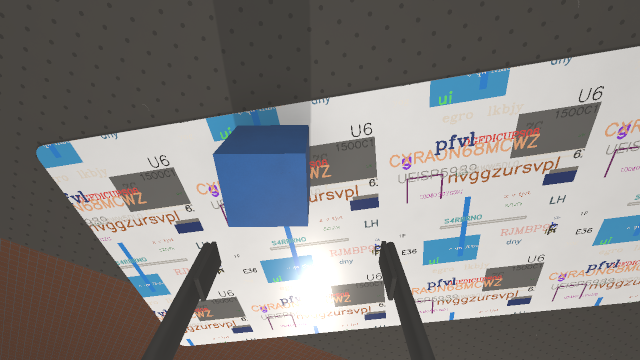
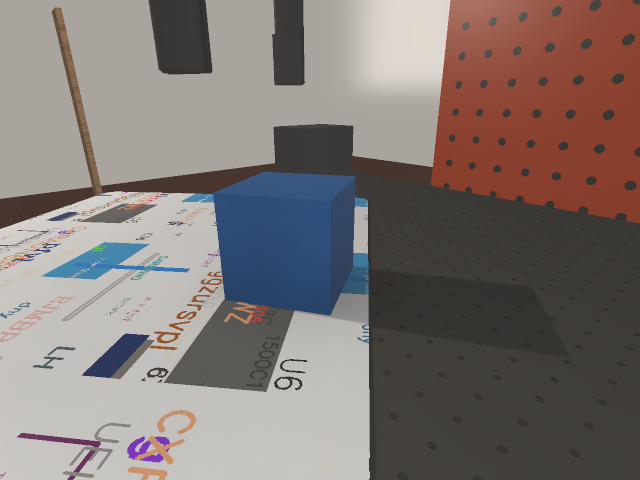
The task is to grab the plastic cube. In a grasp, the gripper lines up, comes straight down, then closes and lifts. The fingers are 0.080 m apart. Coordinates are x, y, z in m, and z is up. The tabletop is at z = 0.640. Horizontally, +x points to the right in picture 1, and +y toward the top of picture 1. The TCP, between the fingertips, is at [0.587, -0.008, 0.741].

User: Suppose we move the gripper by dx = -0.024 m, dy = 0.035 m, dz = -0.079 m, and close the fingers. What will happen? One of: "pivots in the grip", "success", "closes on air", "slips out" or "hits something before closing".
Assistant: success
